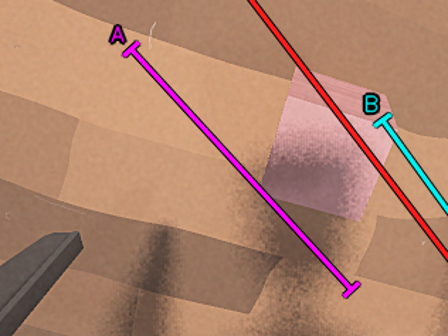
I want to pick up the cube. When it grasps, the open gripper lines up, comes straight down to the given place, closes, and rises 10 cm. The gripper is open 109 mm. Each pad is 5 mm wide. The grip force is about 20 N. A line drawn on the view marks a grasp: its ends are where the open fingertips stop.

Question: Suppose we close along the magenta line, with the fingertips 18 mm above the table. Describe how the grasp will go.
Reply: The fingers miss it, and close on air.
